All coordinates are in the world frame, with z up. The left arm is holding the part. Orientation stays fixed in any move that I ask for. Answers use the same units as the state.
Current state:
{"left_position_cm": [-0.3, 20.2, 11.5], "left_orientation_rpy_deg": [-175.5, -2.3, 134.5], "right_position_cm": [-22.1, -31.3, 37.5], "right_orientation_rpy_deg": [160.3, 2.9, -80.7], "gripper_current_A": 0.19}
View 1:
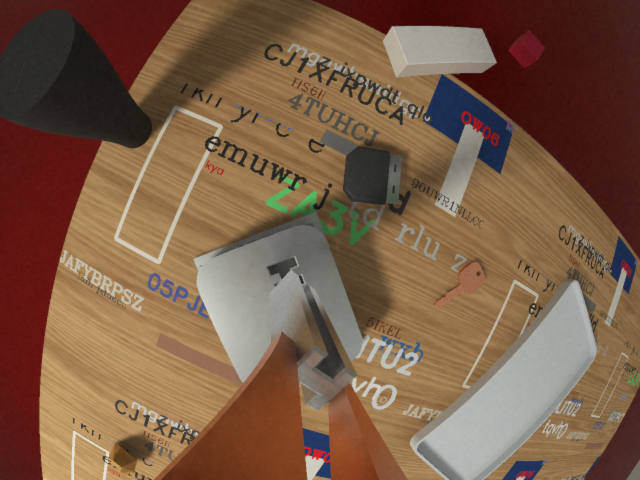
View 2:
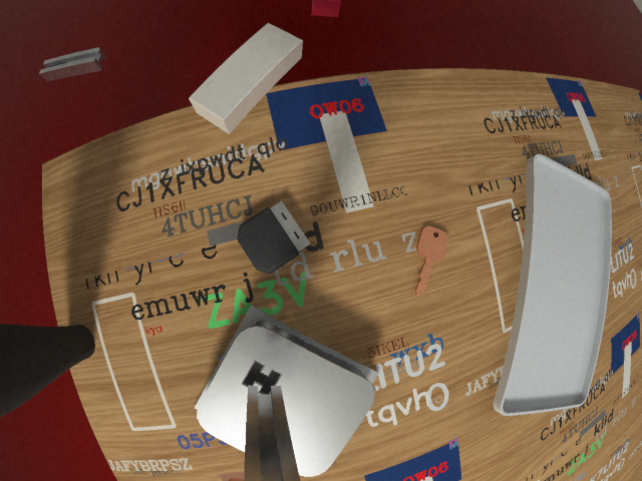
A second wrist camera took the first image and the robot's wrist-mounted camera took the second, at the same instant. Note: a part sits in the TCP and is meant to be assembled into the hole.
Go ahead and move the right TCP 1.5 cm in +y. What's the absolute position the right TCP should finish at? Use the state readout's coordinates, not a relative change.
[-22.1, -29.8, 37.5]
